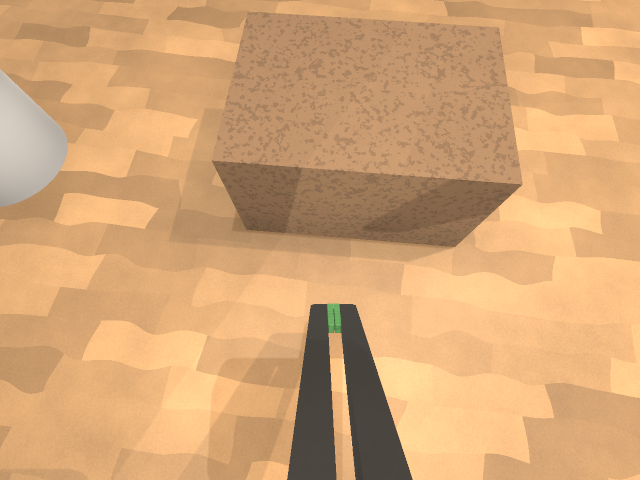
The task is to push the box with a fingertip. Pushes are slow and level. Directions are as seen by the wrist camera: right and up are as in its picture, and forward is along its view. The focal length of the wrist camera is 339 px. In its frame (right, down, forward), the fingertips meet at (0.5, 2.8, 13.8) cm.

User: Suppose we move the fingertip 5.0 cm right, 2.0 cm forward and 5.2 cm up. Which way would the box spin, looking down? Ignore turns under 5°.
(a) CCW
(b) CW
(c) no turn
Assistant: a
